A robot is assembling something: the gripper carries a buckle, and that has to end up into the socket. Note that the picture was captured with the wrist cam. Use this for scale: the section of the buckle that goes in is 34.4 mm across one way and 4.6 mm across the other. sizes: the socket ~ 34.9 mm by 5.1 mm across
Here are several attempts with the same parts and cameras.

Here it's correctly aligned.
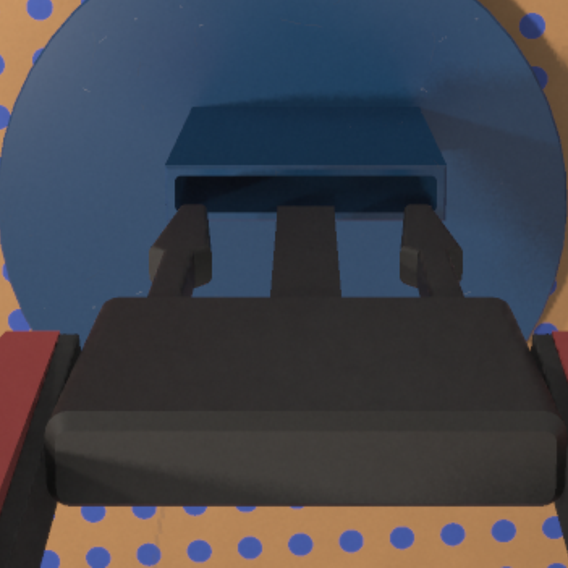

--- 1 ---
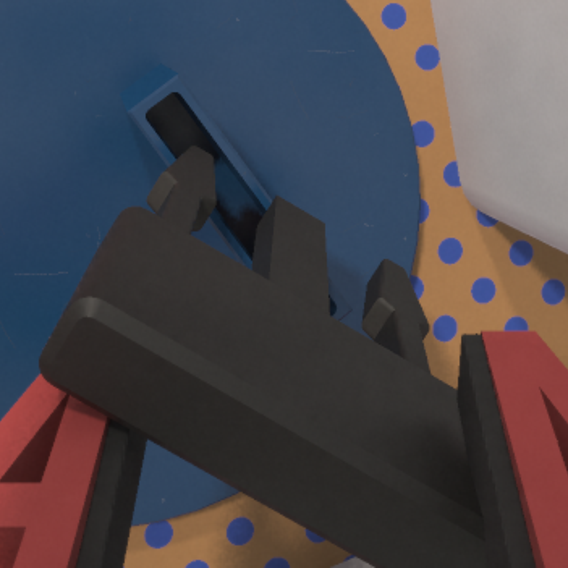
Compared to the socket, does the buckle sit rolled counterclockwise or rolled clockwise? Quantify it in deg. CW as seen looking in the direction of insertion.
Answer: Counterclockwise, 23°
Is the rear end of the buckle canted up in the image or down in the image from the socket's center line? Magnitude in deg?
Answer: Down, 9°
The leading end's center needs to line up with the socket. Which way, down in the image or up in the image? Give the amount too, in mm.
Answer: Up, 0.8 mm
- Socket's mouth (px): [242, 213]
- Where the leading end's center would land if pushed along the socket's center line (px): [286, 218]

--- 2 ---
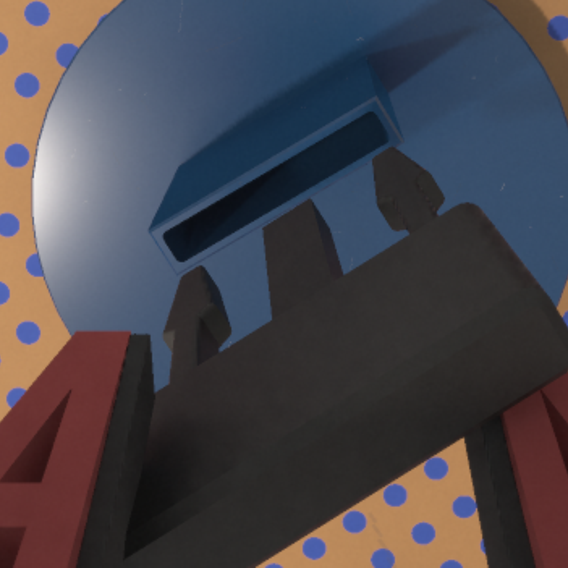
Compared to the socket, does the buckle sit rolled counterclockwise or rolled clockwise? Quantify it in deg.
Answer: 0°
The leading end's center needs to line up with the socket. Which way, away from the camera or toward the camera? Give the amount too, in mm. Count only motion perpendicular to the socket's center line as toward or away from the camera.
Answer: Away, 0.9 mm
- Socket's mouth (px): [275, 187]
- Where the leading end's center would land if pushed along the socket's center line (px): [298, 183]

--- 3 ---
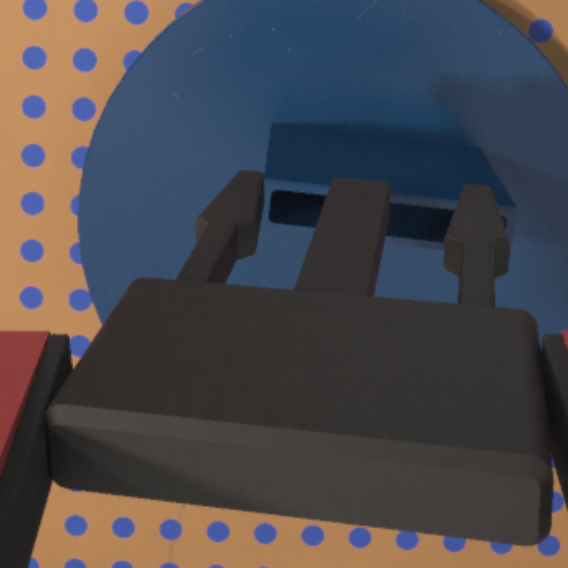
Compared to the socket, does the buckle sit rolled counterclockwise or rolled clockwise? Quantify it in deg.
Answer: Counterclockwise, 7°
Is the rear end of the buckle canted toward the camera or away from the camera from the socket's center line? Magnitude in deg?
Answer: Away, 4°
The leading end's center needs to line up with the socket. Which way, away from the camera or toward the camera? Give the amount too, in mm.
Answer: Away, 12.7 mm
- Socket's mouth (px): [387, 219]
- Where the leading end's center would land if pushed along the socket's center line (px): [352, 140]

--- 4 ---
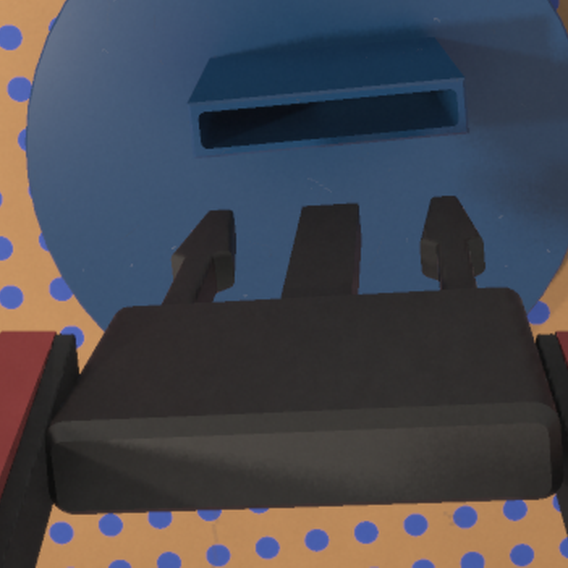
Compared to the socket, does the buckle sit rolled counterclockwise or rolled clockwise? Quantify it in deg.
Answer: 0°
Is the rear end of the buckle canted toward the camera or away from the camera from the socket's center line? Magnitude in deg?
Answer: 0°
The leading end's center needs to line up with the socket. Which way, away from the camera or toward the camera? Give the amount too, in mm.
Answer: Toward, 9.2 mm
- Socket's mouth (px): [328, 119]
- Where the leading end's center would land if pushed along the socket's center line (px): [329, 185]

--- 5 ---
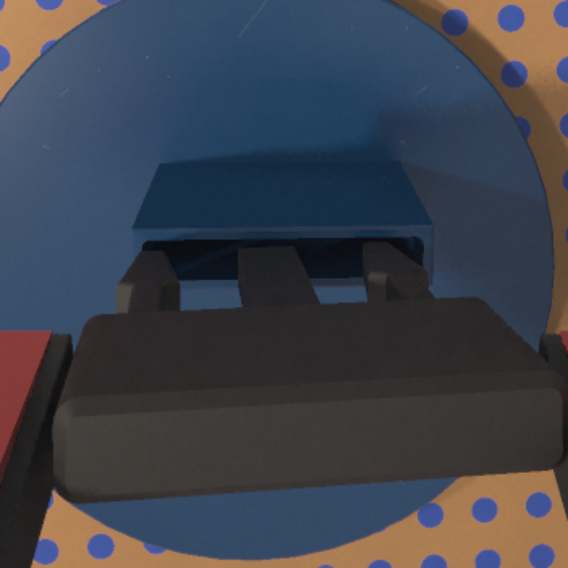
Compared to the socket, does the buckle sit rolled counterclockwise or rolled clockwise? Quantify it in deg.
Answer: 0°
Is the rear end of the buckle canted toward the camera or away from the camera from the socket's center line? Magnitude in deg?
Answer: Toward, 6°
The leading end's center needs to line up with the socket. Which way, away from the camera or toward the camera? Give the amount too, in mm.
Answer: Toward, 0.1 mm
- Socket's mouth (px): [283, 258]
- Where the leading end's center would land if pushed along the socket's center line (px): [265, 260]

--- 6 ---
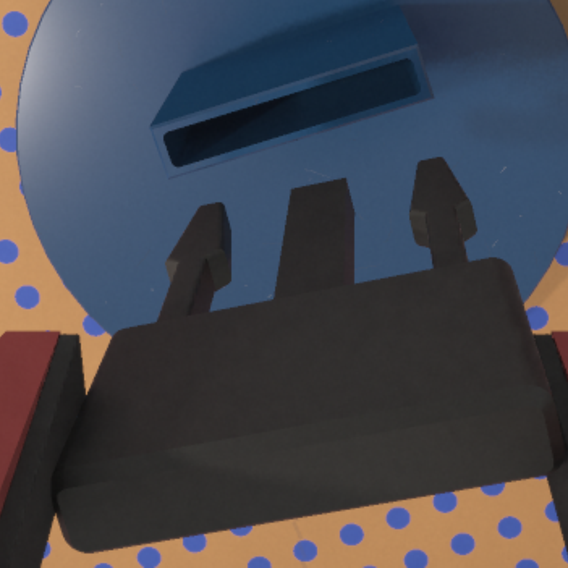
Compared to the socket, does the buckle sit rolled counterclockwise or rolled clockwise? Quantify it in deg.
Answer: Clockwise, 4°
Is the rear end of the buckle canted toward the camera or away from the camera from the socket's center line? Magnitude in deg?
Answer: Away, 4°
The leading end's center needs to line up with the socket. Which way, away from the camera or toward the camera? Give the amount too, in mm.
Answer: Toward, 7.1 mm
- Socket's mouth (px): [291, 113]
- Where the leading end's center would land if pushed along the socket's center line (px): [322, 166]

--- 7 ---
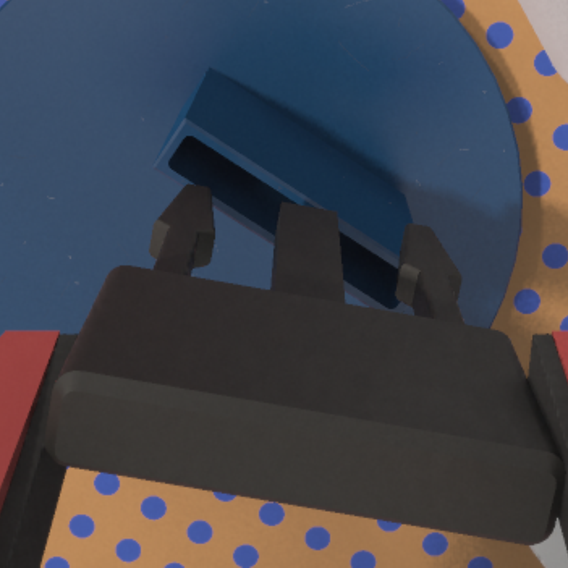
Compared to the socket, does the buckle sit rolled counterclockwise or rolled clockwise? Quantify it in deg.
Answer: Counterclockwise, 23°
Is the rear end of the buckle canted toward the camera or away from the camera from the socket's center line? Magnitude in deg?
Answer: 0°
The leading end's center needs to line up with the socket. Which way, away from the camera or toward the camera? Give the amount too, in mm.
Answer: Away, 1.8 mm
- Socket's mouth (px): [291, 223]
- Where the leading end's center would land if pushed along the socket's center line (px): [305, 209]
